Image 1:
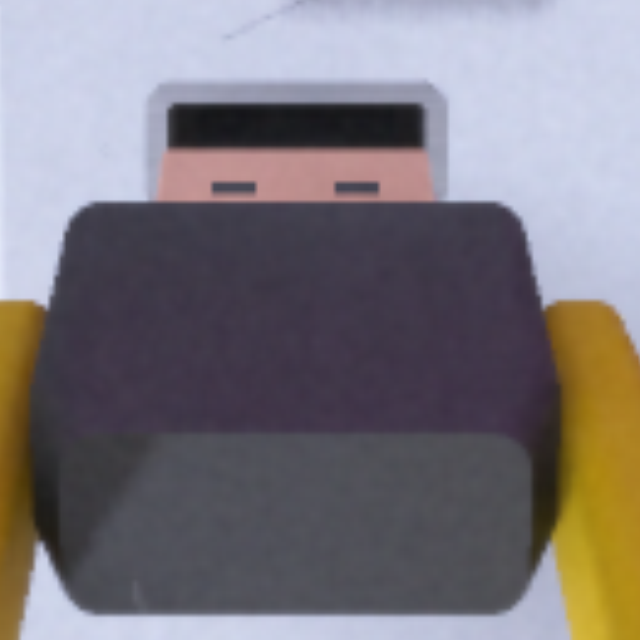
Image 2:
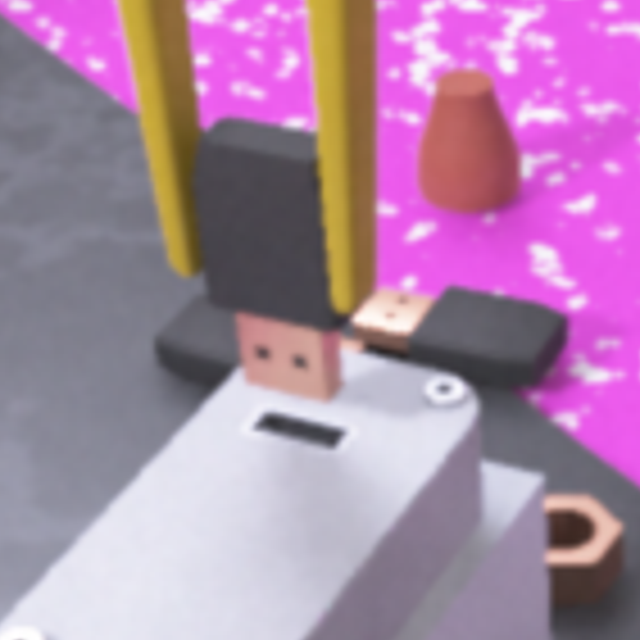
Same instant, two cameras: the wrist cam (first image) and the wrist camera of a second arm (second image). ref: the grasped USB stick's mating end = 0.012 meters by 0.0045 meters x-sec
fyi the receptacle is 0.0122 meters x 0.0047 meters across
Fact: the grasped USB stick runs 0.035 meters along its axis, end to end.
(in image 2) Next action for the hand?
It's lined up and straight, so slide it straight in.
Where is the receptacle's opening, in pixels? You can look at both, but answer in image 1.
(296, 150)
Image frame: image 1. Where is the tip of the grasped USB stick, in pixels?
(295, 195)
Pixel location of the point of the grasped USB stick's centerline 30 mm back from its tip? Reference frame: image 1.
(295, 462)
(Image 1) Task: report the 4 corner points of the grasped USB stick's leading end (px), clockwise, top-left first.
(161, 148), (428, 148), (427, 243), (163, 243)
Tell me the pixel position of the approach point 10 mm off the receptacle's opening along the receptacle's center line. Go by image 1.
(296, 218)
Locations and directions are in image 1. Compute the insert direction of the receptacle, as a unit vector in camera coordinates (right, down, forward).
[0.00, -0.25, 0.97]
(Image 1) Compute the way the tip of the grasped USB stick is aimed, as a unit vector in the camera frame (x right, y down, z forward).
[0.00, -0.25, 0.97]
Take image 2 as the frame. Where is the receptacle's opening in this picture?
(299, 429)
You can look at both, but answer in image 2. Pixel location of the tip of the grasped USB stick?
(294, 385)
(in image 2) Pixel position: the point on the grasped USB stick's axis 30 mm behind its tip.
(272, 176)
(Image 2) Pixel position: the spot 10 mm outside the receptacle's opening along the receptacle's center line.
(292, 364)
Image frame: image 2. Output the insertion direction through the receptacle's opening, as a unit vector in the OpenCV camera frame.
[0.09, 0.83, 0.55]
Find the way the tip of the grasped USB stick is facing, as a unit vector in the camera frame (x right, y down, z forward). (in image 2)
[0.09, 0.83, 0.55]
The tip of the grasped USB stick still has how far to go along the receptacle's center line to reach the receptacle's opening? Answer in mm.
6.8 mm
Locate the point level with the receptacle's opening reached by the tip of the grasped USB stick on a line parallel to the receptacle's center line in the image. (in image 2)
(299, 429)
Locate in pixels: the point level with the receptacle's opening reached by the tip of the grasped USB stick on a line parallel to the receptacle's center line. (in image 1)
(295, 150)
